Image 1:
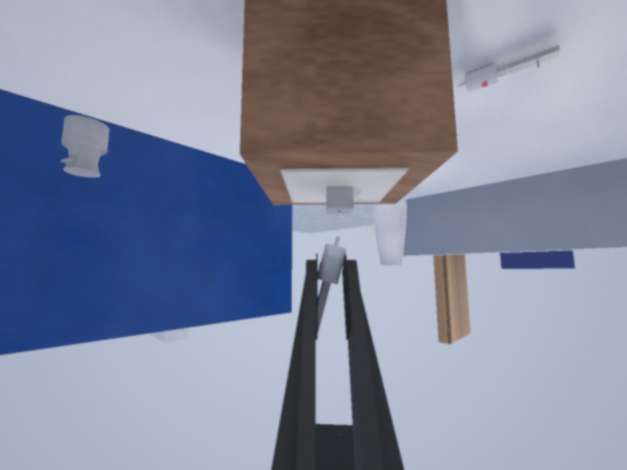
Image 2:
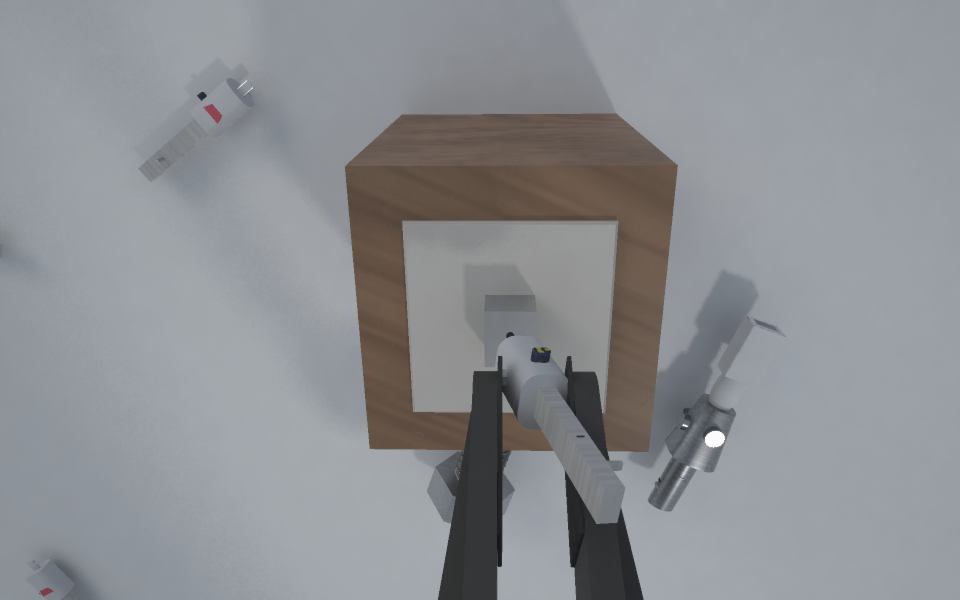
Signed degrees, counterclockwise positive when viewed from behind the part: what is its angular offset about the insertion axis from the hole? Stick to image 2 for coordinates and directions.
-8
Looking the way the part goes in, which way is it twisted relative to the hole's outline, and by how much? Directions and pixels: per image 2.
Clockwise, 8°
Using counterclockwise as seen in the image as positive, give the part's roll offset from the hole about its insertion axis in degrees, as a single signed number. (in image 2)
-8
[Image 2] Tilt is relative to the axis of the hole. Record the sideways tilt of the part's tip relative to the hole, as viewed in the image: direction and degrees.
Left, 15°
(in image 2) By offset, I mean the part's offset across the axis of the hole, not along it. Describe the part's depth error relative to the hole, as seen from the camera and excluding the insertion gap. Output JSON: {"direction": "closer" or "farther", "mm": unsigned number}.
{"direction": "closer", "mm": 3.1}
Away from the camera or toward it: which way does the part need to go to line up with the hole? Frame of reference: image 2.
away
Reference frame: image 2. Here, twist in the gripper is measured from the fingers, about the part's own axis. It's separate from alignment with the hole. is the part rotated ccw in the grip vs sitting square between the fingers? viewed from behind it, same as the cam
no
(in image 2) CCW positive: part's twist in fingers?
-8°
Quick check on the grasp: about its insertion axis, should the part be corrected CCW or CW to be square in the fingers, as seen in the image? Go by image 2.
CCW
